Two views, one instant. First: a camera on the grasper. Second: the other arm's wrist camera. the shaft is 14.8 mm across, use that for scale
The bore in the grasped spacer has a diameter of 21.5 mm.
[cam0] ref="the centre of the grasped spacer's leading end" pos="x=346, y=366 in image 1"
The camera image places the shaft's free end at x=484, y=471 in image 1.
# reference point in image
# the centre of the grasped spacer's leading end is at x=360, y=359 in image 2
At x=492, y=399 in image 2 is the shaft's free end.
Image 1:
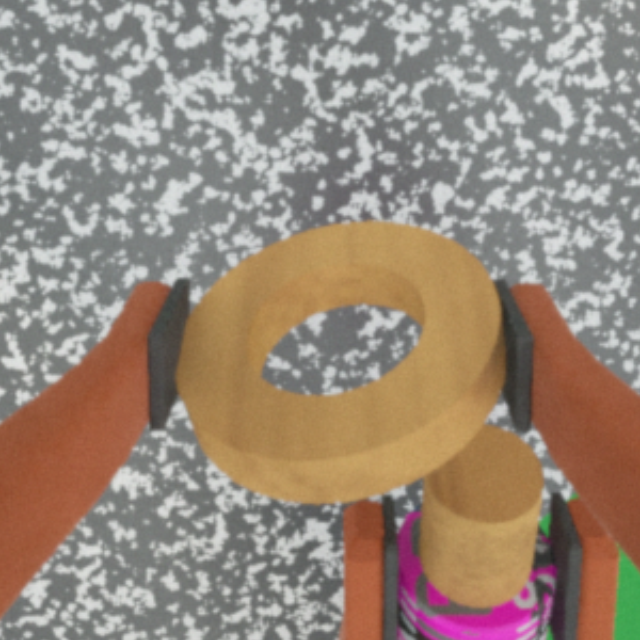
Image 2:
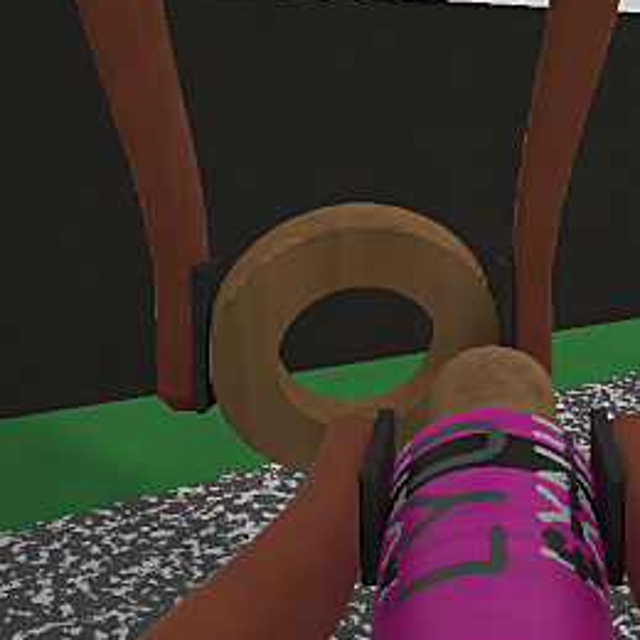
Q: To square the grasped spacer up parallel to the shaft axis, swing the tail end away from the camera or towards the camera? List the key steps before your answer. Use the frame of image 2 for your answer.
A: Leading end at x=360, y=359
10 mm back along its center line: x=353, y=321
If it were straight, that would be at x=368, y=320
The difference has a component of 2.1 px away from the camera
At about 6.23 px/mm, that's 2.1 / 6.23 = 0.3 mm
Its tail end leans asin(0.3 / 10) = 2° that way, so its leading end points towards the camera
=> Towards
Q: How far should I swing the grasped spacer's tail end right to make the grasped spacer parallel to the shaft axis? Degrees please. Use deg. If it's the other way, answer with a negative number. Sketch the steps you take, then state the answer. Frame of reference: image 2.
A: Leading end at x=360, y=359
10 mm back along its center line: x=353, y=321
If it were straight, that would be at x=368, y=320
The difference has a component of 14.7 px left
At about 7.24 px/mm, that's 14.7 / 7.24 = 2.0 mm
Its tail end leans asin(2.0 / 10) = 12° that way, so its leading end points right
=> 12
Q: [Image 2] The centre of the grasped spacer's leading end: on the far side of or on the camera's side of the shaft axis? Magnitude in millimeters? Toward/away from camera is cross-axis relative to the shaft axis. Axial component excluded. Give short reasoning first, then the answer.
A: Image 2: leading end at x=360, y=359, shaft at x=492, y=399
Image 1: leading end at x=346, y=366, shaft at x=484, y=471
Let g be the gap along the axis, d the offset away from image 2's camera, and s the offset to the right in image 2
s ≈ -16.7 mm
In image 2 it looks 5.2 mm out along the axis: 0.57 g - 0.82 d - 0.09 s = 5.2
In image 1 it looks 8.9 mm out along the axis: 0.64 g + 0.73 d + 0.25 s = 8.9
Solving: g = 14.3 mm, d = 5.4 mm
=> 5.4 mm to the far side
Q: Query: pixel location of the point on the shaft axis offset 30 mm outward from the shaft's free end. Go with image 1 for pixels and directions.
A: x=504, y=285
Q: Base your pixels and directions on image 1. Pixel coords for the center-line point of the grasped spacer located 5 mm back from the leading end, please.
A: x=337, y=335
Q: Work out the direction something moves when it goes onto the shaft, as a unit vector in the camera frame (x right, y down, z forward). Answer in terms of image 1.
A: [0.00, 0.87, 0.49]
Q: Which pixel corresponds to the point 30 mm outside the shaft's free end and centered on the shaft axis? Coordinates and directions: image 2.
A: x=492, y=278
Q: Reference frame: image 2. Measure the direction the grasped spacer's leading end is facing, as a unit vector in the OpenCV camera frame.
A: [0.21, 0.39, -0.90]
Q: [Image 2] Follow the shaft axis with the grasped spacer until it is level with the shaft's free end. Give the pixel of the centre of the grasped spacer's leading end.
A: x=347, y=425
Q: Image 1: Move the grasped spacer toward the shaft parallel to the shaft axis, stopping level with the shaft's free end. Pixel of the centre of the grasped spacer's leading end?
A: x=345, y=448
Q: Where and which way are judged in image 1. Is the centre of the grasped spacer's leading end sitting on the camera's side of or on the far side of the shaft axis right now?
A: Far side
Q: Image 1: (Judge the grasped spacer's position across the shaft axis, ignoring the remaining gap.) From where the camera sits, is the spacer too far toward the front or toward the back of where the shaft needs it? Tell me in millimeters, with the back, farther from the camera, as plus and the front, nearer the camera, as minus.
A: +1.4 mm
